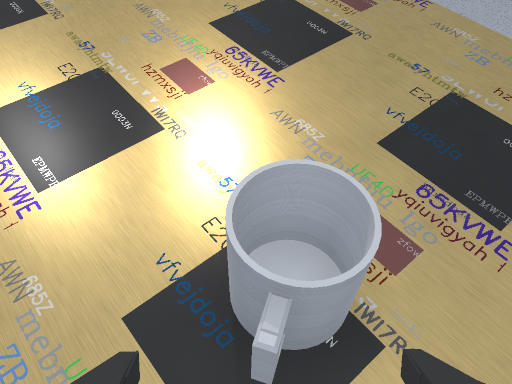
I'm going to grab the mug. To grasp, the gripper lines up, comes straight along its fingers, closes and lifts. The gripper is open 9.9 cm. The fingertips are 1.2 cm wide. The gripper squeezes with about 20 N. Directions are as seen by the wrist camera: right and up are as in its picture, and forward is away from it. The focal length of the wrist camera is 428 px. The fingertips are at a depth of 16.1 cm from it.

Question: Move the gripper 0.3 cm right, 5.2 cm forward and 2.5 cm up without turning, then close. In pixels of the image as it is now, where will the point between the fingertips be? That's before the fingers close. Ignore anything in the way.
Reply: [274, 270]

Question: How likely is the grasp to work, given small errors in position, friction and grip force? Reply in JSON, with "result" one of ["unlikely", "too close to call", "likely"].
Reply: {"result": "unlikely"}

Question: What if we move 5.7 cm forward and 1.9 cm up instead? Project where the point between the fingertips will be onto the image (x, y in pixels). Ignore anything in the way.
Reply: [267, 282]

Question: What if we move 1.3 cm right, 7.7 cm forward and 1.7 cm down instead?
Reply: [290, 338]

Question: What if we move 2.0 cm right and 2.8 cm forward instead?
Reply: [314, 336]
